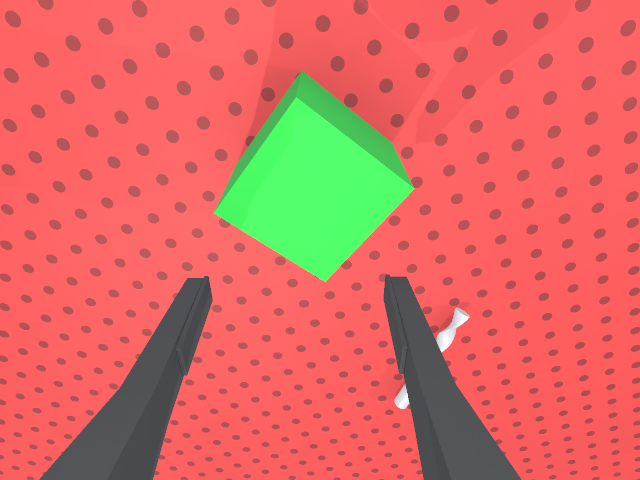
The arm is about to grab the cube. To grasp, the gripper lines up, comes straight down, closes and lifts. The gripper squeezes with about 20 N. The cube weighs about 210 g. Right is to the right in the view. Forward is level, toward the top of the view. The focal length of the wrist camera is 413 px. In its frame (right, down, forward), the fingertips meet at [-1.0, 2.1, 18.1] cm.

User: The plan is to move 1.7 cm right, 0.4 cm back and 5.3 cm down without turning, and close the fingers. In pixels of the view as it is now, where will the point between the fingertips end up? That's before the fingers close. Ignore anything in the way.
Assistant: [331, 234]

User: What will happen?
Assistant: It slips out as the fingers close.
